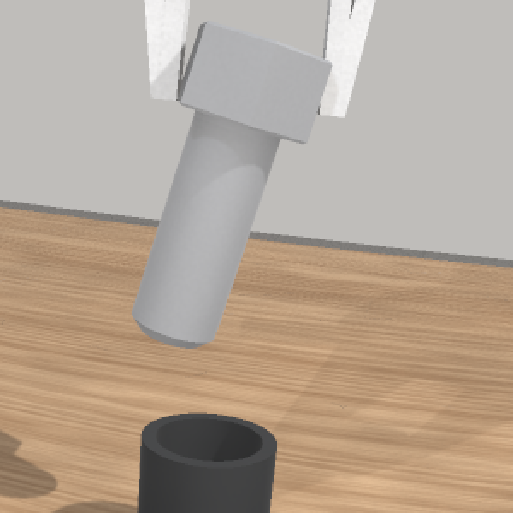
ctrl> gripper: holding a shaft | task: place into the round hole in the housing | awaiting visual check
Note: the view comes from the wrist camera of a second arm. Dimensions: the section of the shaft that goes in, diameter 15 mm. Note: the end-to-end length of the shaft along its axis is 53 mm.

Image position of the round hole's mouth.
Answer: (209, 438)

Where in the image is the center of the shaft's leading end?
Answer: (169, 335)

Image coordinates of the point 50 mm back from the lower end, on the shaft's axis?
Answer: (260, 55)

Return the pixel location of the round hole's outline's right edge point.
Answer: (262, 442)

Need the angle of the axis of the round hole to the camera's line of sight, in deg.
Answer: 66°

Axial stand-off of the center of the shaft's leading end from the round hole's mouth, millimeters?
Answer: 14.6 mm

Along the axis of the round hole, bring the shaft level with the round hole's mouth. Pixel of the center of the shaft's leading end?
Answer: (164, 413)

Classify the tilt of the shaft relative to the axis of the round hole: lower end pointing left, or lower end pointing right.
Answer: Left

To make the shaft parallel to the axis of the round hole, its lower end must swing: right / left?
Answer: Right

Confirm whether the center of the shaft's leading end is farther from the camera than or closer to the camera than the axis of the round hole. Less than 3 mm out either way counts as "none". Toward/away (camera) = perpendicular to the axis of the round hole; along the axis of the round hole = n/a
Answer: Farther

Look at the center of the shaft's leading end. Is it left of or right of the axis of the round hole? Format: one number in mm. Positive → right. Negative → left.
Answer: -8.0

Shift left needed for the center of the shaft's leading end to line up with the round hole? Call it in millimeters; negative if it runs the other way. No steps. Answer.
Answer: -8.0

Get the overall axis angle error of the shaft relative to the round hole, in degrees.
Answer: 13°
